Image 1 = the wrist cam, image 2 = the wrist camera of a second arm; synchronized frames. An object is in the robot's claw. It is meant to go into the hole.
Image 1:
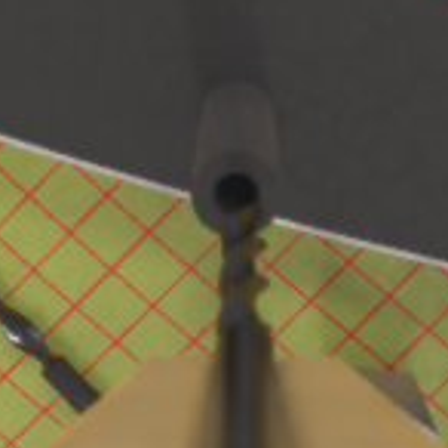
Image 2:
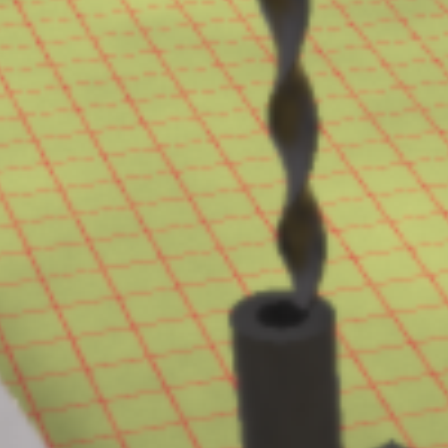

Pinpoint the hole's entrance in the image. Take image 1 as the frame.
(236, 195)
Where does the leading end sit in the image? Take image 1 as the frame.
(244, 218)
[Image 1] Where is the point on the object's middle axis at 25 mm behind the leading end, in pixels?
(244, 295)
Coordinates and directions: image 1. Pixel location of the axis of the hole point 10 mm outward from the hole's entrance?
(235, 220)
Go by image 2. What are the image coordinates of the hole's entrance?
(282, 314)
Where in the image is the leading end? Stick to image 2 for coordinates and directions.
(305, 296)
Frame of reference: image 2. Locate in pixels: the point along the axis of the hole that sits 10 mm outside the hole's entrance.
(274, 219)
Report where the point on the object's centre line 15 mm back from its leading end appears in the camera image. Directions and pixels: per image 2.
(294, 150)
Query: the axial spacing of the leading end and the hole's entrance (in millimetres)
2.1 mm
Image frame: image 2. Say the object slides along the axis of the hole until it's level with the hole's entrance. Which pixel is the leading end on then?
(306, 315)
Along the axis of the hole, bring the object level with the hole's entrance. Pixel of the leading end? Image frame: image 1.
(244, 213)
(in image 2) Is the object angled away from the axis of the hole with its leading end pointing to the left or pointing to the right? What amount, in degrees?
0 deg
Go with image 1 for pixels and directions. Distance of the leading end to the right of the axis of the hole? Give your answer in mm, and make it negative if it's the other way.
0.9
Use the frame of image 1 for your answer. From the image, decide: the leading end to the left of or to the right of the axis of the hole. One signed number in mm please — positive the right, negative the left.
0.9
